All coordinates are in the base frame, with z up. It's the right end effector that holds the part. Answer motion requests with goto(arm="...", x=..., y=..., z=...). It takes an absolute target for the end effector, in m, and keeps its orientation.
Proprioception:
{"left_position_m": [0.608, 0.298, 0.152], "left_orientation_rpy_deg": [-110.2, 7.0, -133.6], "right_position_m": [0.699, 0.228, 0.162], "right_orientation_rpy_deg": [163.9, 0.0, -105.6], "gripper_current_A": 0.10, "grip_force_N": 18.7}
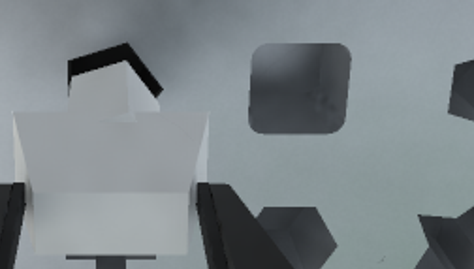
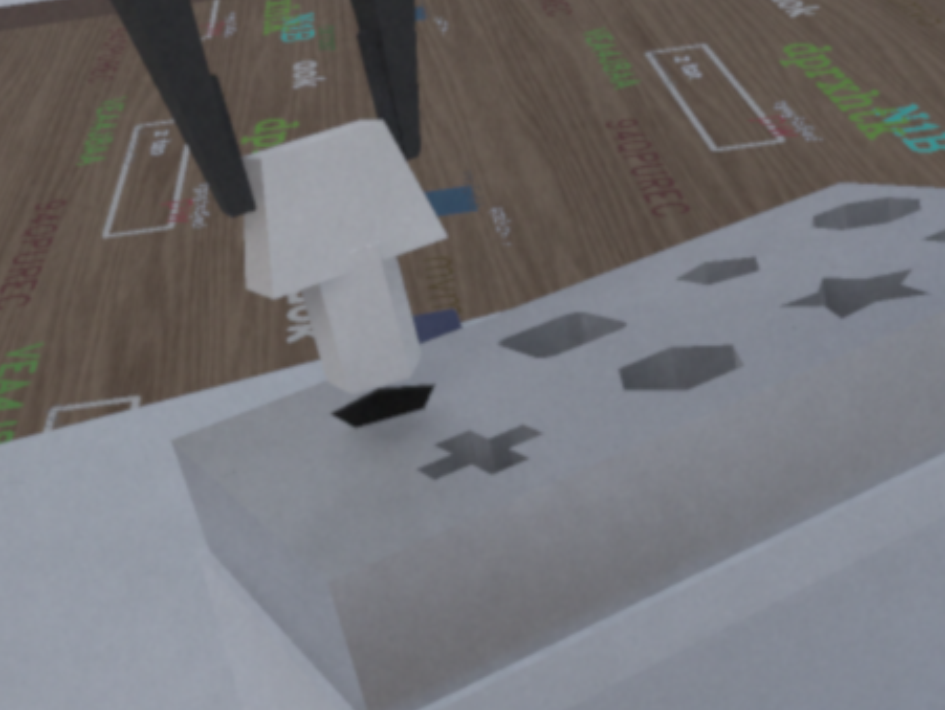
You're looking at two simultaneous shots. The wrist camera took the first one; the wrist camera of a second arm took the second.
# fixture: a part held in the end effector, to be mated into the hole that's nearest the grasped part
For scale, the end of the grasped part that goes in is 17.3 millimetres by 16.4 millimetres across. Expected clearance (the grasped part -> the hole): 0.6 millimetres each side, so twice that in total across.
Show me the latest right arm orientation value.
[163.9, 0.0, -105.6]
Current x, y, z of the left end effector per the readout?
[0.608, 0.298, 0.152]
